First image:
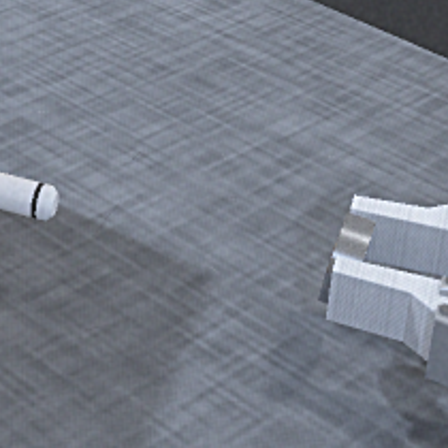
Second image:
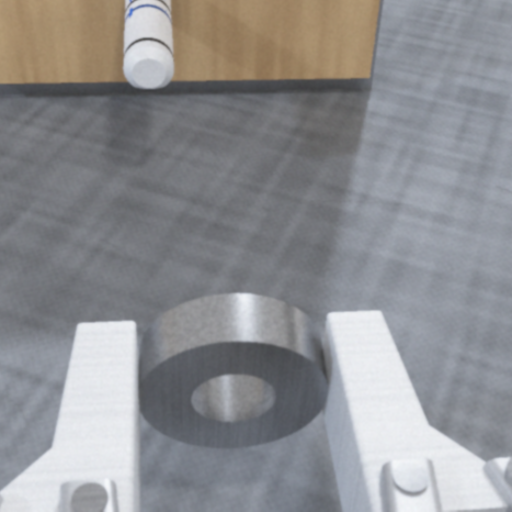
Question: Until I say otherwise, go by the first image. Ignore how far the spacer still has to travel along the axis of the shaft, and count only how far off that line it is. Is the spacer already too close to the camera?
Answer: No
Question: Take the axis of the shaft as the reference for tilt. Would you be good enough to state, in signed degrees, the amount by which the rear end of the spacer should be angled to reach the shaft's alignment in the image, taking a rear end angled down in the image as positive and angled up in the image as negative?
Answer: -6°
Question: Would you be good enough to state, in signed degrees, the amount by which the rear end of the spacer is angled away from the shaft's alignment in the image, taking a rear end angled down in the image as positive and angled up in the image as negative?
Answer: +6°
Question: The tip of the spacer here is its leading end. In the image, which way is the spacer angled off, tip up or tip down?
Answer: Tip up
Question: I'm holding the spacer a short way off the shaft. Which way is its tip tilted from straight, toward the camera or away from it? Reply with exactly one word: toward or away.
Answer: toward
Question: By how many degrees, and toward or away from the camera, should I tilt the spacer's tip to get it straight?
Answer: 2 degrees, away from the camera.
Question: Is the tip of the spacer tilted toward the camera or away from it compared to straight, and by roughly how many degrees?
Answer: Toward the camera, 2°
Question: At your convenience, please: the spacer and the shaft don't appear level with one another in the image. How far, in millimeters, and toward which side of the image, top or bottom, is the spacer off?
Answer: Toward the top, 6 mm
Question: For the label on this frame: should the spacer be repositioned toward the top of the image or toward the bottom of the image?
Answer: Bottom
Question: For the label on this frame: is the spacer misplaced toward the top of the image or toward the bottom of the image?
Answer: Top
